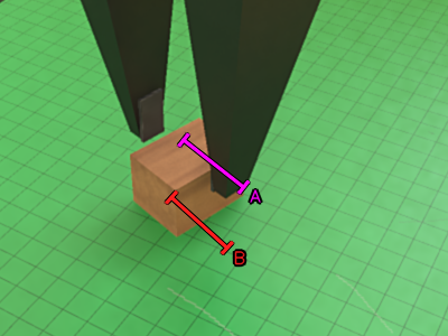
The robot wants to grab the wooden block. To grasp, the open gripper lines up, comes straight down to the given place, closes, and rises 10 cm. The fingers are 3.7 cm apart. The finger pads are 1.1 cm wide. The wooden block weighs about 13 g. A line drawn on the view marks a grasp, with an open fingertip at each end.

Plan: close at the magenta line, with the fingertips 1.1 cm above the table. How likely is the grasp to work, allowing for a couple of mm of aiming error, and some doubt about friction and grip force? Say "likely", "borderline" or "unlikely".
likely
